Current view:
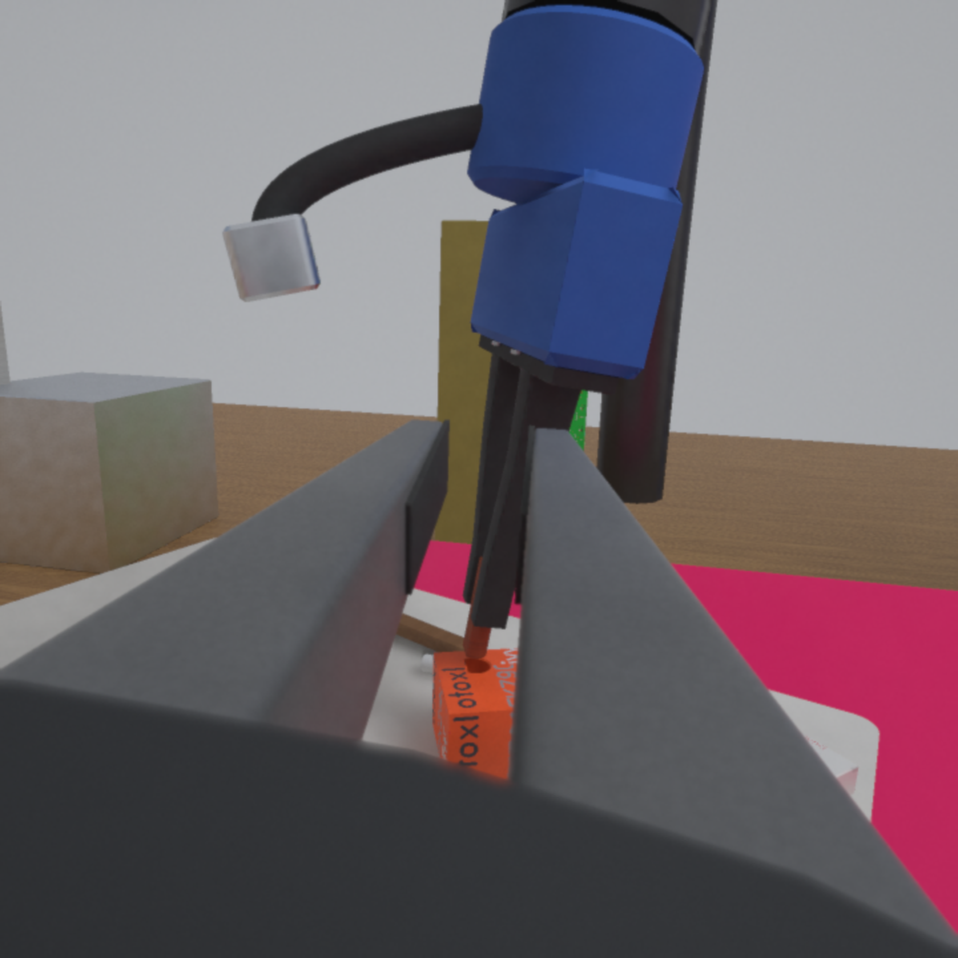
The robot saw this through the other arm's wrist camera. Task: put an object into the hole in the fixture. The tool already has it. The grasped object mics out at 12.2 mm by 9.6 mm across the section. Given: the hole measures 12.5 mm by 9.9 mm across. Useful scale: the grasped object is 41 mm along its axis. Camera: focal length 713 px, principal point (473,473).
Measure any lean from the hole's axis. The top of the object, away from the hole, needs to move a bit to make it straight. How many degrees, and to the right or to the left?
9° to the left
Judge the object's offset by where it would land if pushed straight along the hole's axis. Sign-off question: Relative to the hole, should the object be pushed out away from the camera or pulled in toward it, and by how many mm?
In toward the camera, 3.7 mm
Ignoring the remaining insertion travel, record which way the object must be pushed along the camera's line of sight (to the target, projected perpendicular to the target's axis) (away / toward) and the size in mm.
Toward, 3.7 mm
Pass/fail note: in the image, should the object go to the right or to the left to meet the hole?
To the right
